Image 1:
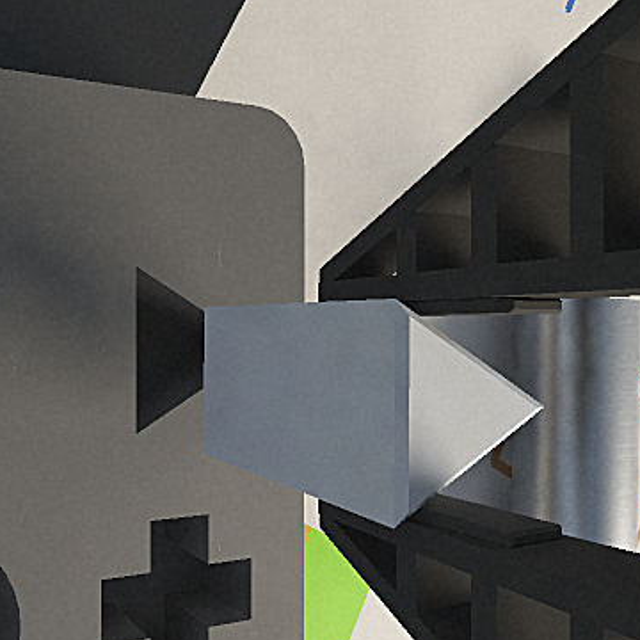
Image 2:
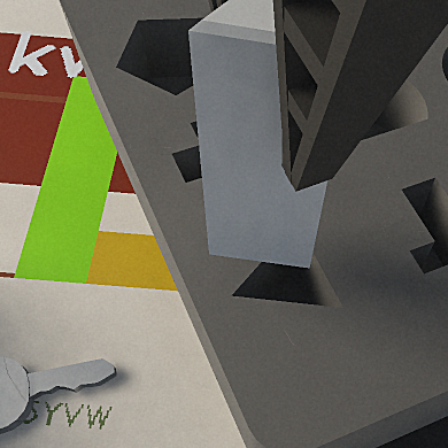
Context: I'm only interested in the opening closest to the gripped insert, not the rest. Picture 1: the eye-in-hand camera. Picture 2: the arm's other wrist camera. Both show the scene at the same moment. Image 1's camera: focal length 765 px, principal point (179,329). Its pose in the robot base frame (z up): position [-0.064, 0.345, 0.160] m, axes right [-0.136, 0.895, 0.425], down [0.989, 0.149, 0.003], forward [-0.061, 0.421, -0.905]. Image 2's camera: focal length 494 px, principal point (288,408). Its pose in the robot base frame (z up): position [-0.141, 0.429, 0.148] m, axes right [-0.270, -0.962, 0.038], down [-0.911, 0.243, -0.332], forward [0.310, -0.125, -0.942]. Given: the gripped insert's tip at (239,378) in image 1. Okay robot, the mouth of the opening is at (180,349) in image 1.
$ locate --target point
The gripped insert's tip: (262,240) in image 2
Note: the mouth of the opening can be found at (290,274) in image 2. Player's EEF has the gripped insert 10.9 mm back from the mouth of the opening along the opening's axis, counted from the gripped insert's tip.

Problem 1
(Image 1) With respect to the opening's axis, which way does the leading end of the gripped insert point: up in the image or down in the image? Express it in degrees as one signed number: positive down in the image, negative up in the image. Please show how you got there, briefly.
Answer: Leading end at (239,378)
50 mm back along its center line: (446,411)
If it were straight, that would be at (466,406)
The difference has a component of 5.8 px down in the image
At about 9.27 px/mm, that's 5.8 / 9.27 = 0.6 mm
Its back end leans asin(0.6 / 50) = 1° that way, so its leading end points up in the image
Final answer: -1
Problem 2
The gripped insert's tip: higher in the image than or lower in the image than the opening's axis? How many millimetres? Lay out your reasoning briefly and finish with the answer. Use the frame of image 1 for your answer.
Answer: Leading end at (239,378), opening at (180,349)
Gap along the axis ≈ 10.9 mm
Pushed straight in, it lands at (209,375)
Its miss has a component of 22.6 px down in the image
Scale that way ≈ 5.58 px/mm
Offset = 22.6 / 5.58 = 4.1 mm
Final answer: lower, 4.1 mm
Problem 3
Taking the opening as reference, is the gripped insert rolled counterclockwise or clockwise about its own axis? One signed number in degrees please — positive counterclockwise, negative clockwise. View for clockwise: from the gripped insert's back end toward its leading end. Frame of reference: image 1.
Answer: 0
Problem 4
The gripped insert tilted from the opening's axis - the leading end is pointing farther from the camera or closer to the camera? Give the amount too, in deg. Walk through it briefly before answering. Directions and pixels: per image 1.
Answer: Leading end at (239,378)
50 mm back along its center line: (446,411)
If it were straight, that would be at (466,406)
The difference has a component of 19.8 px closer to the camera
At about 6.93 px/mm, that's 19.8 / 6.93 = 2.9 mm
Its back end leans asin(2.9 / 50) = 3° that way, so its leading end points farther from the camera
Final answer: farther, 3°
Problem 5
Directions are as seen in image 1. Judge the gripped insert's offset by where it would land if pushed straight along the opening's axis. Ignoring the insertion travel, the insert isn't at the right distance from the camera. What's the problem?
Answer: It's too far from the camera.
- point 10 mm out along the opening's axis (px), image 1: (205,351)
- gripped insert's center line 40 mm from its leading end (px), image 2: (272,80)
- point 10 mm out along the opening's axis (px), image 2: (292,250)
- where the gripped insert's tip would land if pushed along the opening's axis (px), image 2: (263,267)
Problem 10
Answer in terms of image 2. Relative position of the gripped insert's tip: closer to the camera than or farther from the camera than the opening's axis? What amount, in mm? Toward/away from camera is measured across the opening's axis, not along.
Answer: farther, 1.7 mm
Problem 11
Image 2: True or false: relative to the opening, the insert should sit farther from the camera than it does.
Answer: False
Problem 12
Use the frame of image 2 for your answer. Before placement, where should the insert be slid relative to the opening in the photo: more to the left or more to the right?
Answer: It should be slid more to the right.
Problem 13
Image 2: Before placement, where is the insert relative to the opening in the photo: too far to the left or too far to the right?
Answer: It's too far to the left.
